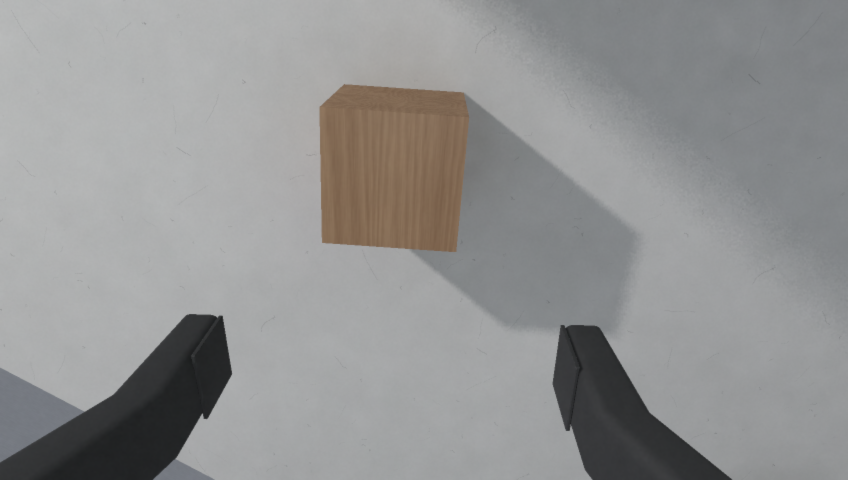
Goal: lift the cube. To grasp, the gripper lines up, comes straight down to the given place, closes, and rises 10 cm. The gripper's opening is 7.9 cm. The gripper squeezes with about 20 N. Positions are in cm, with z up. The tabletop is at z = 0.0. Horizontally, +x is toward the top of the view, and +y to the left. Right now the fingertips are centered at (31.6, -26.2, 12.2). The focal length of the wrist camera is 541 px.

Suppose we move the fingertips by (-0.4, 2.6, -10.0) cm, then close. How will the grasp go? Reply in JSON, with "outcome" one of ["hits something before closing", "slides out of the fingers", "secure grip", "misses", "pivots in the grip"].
{"outcome": "hits something before closing"}

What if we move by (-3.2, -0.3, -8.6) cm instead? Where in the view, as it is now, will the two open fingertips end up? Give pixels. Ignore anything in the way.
(322, 286) and (515, 291)

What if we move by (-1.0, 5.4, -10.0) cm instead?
(190, 221) and (377, 226)

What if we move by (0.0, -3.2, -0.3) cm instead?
(359, 340) and (685, 350)

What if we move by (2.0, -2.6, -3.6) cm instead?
(352, 212) and (631, 219)
